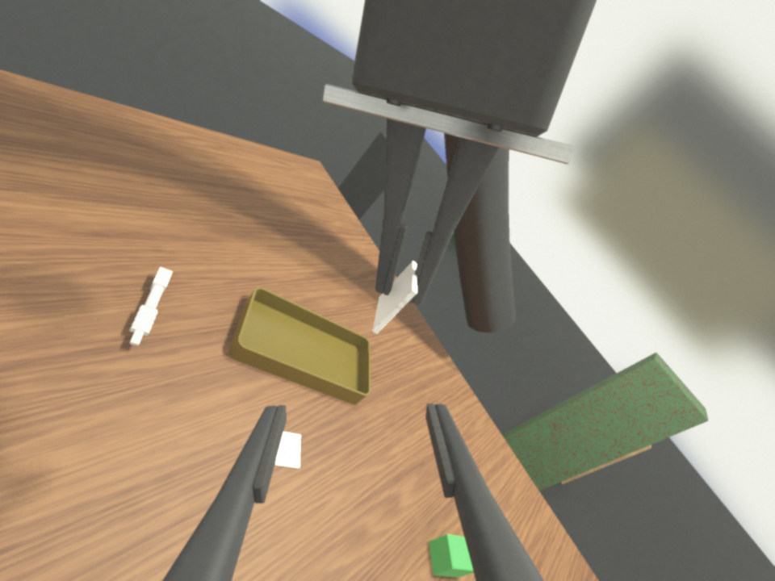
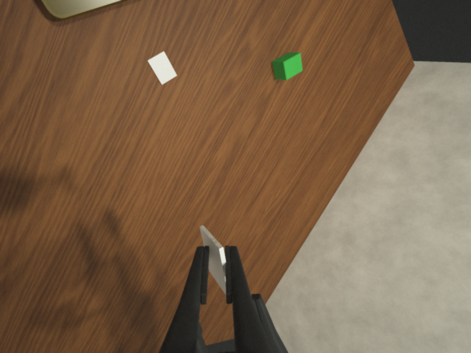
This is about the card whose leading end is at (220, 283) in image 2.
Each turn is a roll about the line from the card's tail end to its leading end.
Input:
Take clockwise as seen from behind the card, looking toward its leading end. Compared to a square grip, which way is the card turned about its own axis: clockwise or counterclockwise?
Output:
counterclockwise
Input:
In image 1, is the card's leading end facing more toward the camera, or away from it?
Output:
toward
